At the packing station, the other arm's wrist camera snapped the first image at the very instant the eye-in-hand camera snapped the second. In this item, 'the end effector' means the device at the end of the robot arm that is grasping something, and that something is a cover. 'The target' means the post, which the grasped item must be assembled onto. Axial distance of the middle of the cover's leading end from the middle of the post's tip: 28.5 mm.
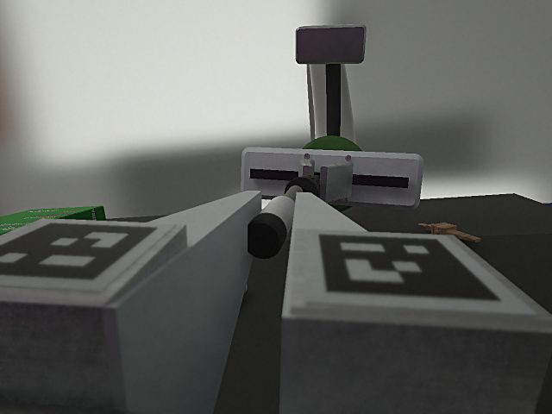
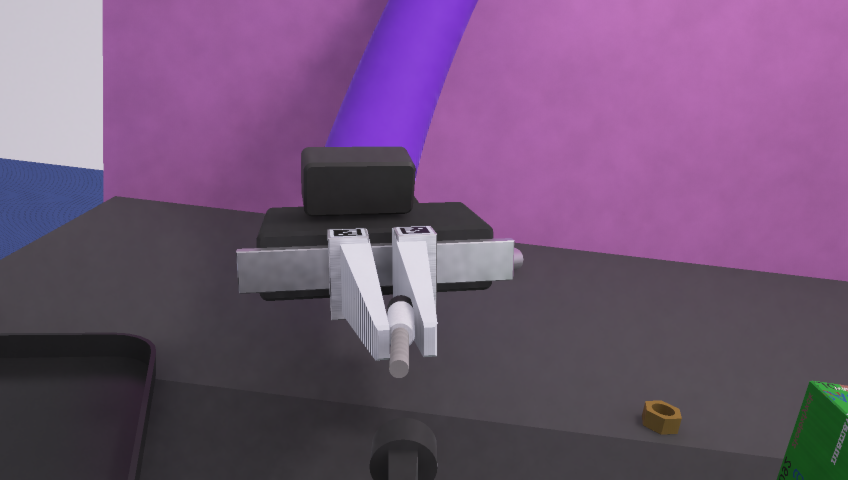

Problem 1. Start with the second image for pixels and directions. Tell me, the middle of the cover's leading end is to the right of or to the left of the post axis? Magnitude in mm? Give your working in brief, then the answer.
Leading end at [404, 444], post at [398, 369]
Gap along the axis ≈ 28.5 mm
Pushed straight on, it lands at [405, 391]
Its miss has a component of 6.8 px to the right
Scale that way ≈ 3.42 px/mm
Offset = 6.8 / 3.42 = 2.0 mm
So: right, 2.0 mm
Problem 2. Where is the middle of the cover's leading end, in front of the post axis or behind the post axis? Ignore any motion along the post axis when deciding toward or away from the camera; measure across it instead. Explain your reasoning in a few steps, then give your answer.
The second image: leading end at [404, 444], post at [398, 369]
The first image: leading end at [300, 194], post at [295, 192]
Let g be the gap along the axis, d the offset away from the second image's camera, and s the offset to the right in the second image
s ≈ 2.0 mm
In the second image it looks 18.5 mm out along the axis: 0.42 g + 0.91 d - 0.01 s = 18.5
In the first image it looks 0.8 mm out along the axis: 0.27 g - 0.79 d - 0.55 s = 0.8
Solving: g = 28.3 mm, d = 7.3 mm
So: behind
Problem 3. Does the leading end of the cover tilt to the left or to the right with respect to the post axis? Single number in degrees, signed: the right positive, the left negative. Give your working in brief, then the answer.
Leading end at [404, 444]
10 mm back along its center line: [403, 471]
If it were straight, that would be at [404, 466]
The difference has a component of 0.7 px to the left
At about 4.22 px/mm, that's 0.7 / 4.22 = 0.2 mm
Its back end leans asin(0.2 / 10) = 1° that way, so its leading end points to the right
So: 1
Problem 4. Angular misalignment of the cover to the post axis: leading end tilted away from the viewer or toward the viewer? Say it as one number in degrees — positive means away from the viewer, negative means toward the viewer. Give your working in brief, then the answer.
If it were straight, the cover would be seen about 31° from end-on
It's seen about 38° from end-on
Its back end leans 38 - 31 = 7° away from the viewer, so its leading end points toward the viewer
So: -7
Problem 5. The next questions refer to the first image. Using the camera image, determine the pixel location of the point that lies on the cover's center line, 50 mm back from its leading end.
[313, 185]
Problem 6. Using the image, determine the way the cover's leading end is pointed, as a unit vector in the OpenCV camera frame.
[-0.23, 0.14, -0.96]
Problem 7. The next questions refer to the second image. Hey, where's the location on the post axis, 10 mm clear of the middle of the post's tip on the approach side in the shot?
[398, 384]
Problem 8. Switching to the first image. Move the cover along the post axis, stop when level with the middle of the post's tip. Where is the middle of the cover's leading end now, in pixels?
[290, 210]
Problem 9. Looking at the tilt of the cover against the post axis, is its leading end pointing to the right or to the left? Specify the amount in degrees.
left, 1°
